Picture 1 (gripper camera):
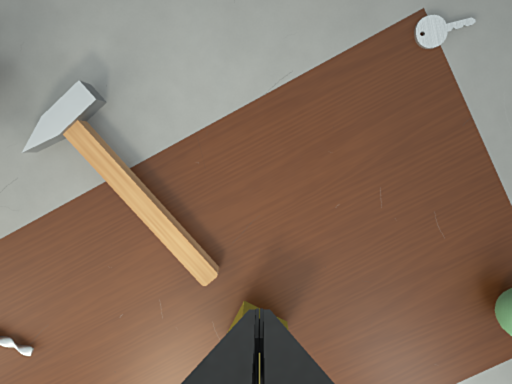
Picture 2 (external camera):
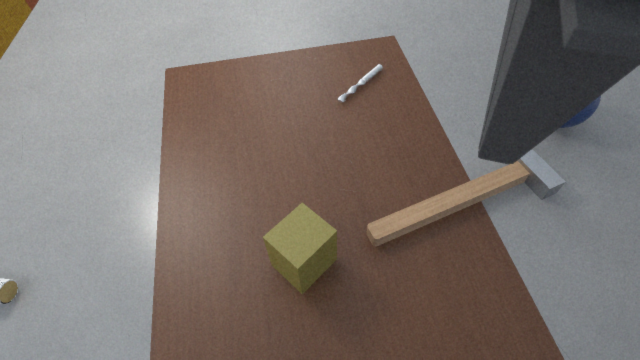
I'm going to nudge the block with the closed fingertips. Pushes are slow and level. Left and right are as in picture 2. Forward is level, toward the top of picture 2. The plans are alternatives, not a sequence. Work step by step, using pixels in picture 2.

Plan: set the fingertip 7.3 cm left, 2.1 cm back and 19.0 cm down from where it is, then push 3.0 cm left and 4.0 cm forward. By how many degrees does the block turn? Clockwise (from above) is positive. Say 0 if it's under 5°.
Center of mass: (302, 248)
Path: (339, 321) to (304, 276)
Looking along the push, its line passes 0.9 cm left of the center of mass.
Pushing on the left turns it clockwise.
Answer: 14

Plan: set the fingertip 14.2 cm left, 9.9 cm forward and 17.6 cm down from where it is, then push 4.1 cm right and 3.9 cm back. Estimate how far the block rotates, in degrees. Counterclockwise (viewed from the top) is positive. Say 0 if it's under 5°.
Center of mass: (302, 248)
Path: (266, 195) to (306, 228)
Looking along the push, its line passes 2.0 cm left of the center of mass.
Pushing on the left turns it clockwise.
Answer: -30

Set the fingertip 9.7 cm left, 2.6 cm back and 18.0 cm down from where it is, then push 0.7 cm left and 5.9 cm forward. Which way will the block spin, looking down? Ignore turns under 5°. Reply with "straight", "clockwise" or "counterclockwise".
Center of mass: (302, 248)
Path: (310, 324) to (303, 257)
The line of the push goes through the center of mass.
The fingertip meets that side 39° from head-on, so it slides along it, and the force ends up left of the center of mass.
That turns it clockwise.
Answer: clockwise

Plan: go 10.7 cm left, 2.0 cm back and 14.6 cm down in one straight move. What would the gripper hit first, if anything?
Path of the gripper's tip: (494, 156) to (295, 302)
Height above the table: 19.7 cm to 5.1 cm
Nothing is in the way.
Answer: Nothing
